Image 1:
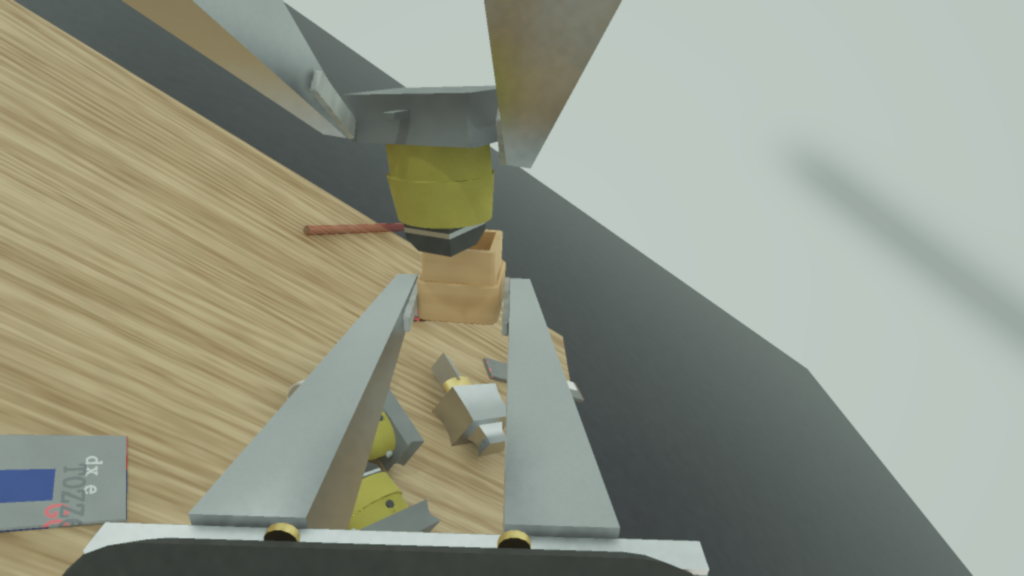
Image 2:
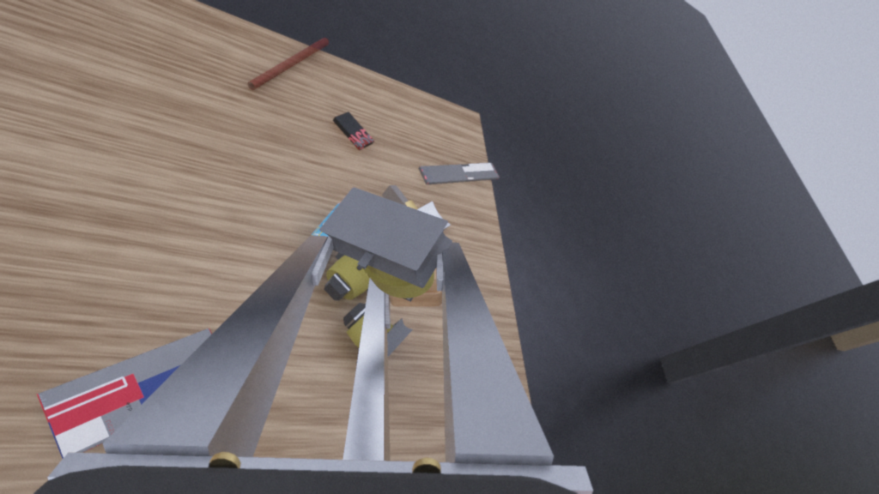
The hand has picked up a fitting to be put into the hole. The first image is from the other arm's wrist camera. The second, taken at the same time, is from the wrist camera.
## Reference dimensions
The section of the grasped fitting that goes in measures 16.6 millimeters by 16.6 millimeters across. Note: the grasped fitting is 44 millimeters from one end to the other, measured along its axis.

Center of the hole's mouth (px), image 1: [463, 238]
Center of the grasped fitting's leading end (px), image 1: [447, 247]
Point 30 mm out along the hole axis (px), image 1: [465, 143]
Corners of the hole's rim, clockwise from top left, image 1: [440, 228], [496, 232], [489, 250], [428, 246]
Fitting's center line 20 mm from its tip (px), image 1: [440, 180]
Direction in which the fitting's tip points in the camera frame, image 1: [0.06, 0.92, 0.39]
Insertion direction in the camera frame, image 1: [-0.05, 0.92, 0.39]
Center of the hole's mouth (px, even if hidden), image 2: [413, 258]
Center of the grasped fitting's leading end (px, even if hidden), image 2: [406, 284]
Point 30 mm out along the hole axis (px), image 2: [407, 219]
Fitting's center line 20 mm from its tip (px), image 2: [396, 260]
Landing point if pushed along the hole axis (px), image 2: [406, 286]
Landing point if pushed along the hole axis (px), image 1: [447, 253]
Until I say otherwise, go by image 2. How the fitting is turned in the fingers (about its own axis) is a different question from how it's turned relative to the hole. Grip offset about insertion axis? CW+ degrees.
+28°
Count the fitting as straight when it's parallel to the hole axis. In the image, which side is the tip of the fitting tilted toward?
Right
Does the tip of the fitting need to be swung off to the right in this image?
No.
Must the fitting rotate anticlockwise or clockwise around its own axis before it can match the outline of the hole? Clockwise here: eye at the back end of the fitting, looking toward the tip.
Anticlockwise
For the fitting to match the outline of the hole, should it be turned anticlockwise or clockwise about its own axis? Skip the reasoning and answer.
Anticlockwise
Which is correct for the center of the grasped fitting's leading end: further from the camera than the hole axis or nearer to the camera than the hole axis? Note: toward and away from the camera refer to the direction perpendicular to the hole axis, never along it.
Nearer
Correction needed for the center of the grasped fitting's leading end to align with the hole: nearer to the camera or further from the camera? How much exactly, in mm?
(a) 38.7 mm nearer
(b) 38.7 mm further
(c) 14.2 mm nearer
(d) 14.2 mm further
d
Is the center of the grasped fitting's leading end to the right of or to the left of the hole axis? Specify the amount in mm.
5.1 mm left
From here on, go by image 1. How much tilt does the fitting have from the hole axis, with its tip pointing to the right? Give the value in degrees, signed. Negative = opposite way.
6
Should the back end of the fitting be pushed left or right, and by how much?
Right, 6°
